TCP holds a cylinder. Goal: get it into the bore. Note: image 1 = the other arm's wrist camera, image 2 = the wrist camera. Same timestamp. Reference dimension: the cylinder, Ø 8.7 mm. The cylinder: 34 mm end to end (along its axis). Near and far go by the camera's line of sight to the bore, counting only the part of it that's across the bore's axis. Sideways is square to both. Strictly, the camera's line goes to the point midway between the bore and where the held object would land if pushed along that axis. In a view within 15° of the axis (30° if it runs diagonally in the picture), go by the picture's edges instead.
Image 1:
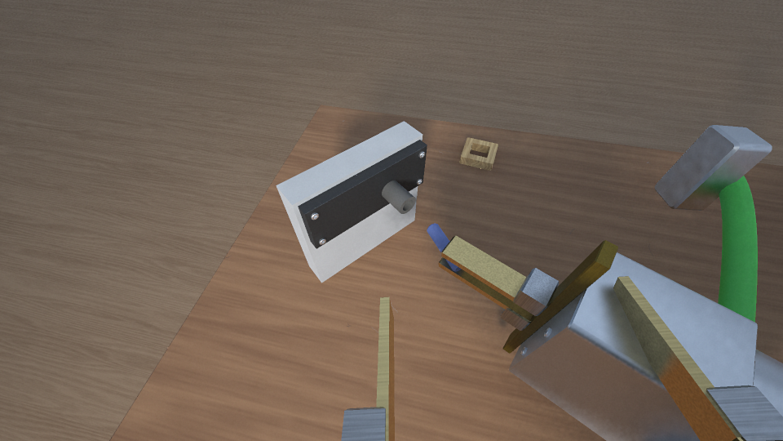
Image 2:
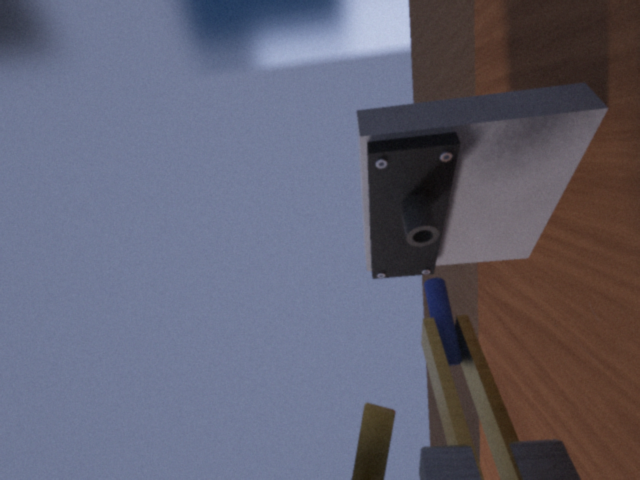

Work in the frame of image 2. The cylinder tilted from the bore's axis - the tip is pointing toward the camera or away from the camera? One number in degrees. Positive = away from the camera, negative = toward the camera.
-13
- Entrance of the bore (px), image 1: (407, 205)
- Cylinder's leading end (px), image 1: (431, 226)
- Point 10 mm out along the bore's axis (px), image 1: (417, 214)
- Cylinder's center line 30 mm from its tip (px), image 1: (455, 262)
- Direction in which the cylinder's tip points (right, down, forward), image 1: [-0.44, -0.73, 0.53]
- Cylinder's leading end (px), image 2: (433, 280)
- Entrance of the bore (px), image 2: (422, 236)
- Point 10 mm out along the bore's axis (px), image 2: (426, 253)
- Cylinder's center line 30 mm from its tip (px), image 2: (448, 352)
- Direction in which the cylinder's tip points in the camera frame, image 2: [-0.06, -0.90, 0.43]
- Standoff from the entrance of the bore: 24.3 mm
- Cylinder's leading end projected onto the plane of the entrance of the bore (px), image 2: (423, 236)
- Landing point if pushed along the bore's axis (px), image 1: (408, 205)
